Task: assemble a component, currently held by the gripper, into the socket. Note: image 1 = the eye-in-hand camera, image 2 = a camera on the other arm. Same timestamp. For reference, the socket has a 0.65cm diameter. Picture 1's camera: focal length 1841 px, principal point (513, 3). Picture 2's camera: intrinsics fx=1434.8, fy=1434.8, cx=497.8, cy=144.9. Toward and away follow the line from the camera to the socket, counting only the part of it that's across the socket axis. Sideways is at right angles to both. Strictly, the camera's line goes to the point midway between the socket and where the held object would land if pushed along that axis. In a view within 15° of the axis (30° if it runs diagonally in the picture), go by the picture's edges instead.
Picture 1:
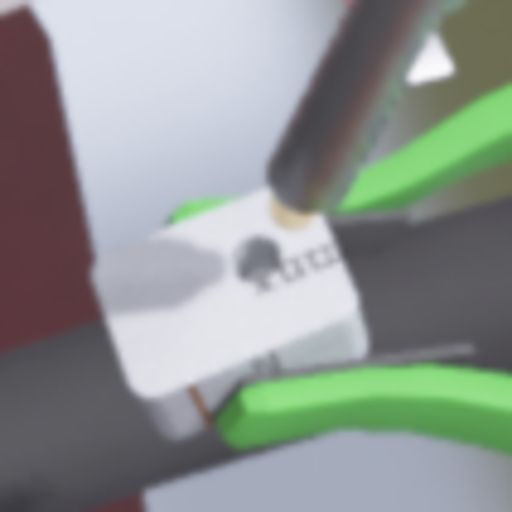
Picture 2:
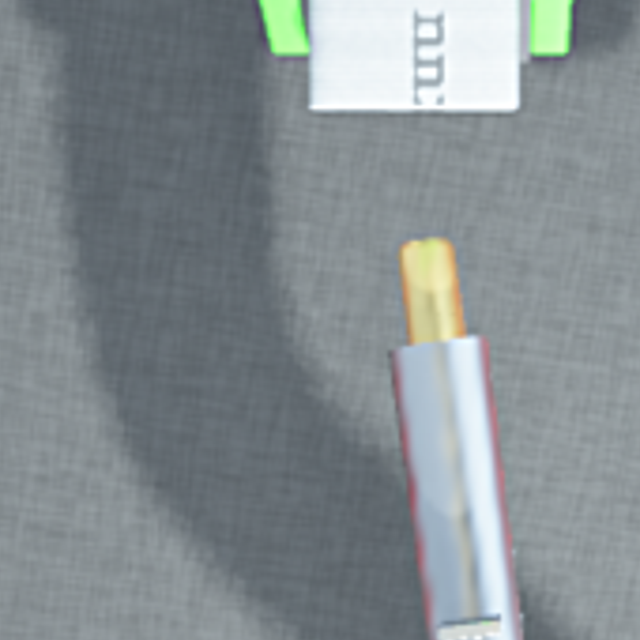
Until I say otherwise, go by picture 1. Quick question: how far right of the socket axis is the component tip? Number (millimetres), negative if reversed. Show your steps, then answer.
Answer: Leading end at (290, 212), socket at (254, 258)
Gap along the axis ≈ 13.7 mm
Pushed straight in, it lands at (304, 259)
Its miss has a component of 47.7 px right
Scale that way ≈ 8.22 px/mm
Offset = 47.7 / 8.22 = 5.8 mm
Answer: +5.8
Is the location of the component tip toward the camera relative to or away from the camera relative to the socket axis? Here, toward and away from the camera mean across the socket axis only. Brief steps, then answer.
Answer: Picture 1: leading end at (290, 212), socket at (254, 258)
Picture 2: leading end at (424, 243), socket at (400, 103)
Let g be the gap along the axis, d the offset away from picture 1's camera, and s the offset to the right in picture 1
s ≈ 5.8 mm
In picture 1 it looks 3.5 mm out along the axis: 0.43 g + 0.9 d - 0.03 s = 3.5
In picture 2 it looks 14.1 mm out along the axis: 1.0 g + 0.07 s = 14.1
Solving: g = 13.7 mm, d = -2.5 mm
Answer: toward
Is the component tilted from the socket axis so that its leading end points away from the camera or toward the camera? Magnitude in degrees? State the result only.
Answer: away, 7°
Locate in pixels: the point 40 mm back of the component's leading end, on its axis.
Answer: (374, 51)
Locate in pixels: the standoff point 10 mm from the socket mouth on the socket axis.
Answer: (241, 224)
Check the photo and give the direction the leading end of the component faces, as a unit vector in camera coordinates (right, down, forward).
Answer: [-0.31, 0.50, 0.81]
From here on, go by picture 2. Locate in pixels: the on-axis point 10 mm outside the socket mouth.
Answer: (400, 199)
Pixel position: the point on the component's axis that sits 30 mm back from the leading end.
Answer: (464, 551)
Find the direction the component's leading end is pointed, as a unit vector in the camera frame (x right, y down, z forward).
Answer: [-0.14, -0.97, 0.21]
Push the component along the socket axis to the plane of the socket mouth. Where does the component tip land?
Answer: (424, 107)
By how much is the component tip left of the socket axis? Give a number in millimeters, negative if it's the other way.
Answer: -2.4
